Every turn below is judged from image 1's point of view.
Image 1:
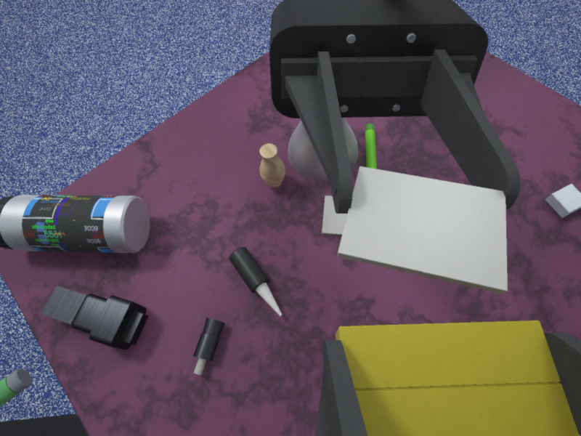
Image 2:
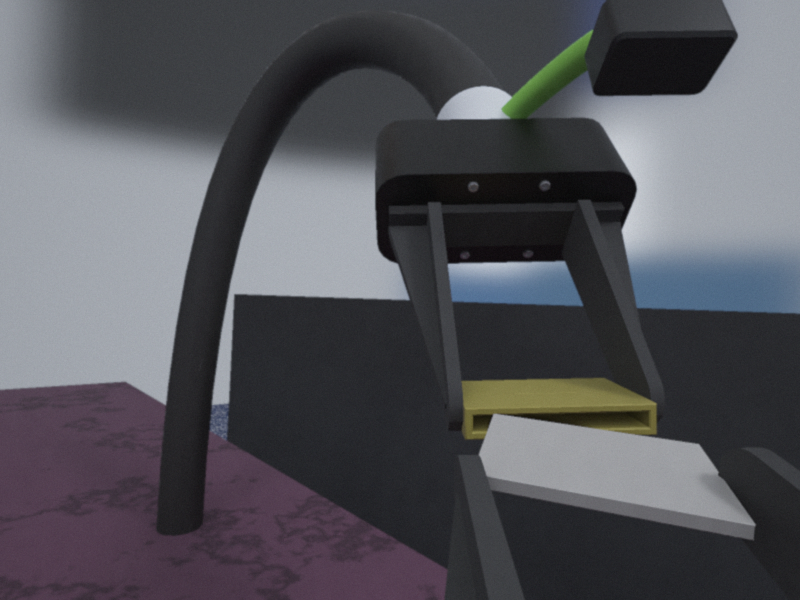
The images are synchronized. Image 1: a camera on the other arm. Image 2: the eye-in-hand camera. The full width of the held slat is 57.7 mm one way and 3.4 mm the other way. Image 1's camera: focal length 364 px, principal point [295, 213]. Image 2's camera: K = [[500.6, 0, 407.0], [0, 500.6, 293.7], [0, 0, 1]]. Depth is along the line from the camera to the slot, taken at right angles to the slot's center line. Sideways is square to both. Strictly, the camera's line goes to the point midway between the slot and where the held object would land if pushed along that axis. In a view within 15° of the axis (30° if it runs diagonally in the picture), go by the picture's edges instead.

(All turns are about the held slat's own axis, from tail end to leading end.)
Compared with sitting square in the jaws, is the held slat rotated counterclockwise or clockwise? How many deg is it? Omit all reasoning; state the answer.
4 deg counterclockwise
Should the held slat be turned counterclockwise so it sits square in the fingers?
no
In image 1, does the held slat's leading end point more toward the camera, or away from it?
toward
